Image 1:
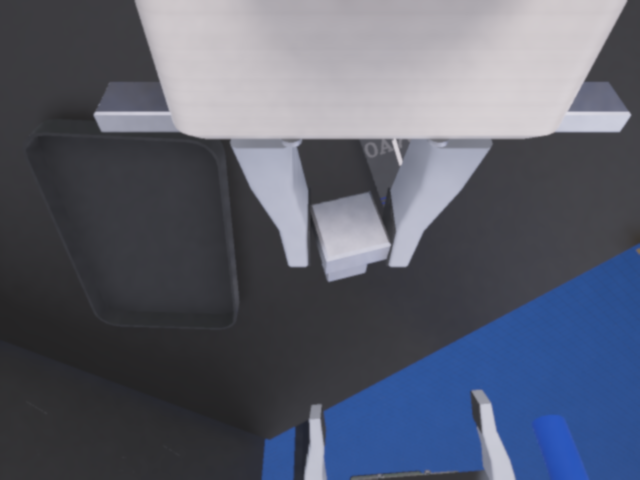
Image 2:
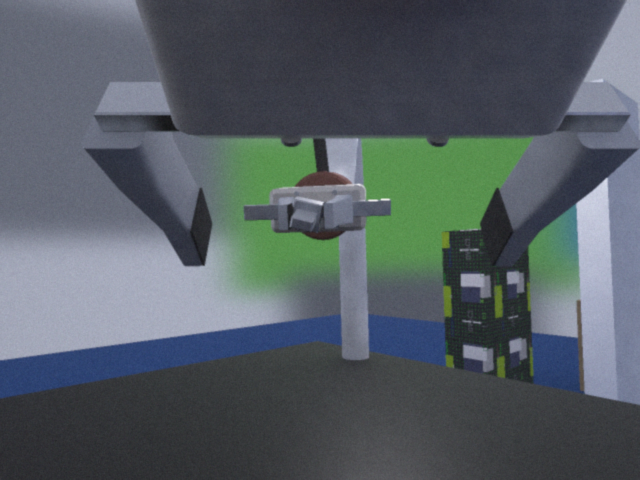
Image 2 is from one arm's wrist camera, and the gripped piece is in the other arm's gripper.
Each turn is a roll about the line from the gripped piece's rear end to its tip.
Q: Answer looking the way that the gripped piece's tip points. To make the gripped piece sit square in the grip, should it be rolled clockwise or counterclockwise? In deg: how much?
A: 15.3° clockwise

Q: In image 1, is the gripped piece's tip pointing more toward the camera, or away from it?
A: Away

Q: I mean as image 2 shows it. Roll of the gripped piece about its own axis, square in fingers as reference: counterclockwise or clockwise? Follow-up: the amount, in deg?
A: 15.3° clockwise

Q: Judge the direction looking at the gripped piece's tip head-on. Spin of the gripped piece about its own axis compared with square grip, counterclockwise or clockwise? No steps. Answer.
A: Clockwise

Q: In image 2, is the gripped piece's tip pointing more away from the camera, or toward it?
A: Toward

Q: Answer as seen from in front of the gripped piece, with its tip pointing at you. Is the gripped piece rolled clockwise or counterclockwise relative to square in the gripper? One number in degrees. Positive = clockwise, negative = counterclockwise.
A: 15.3
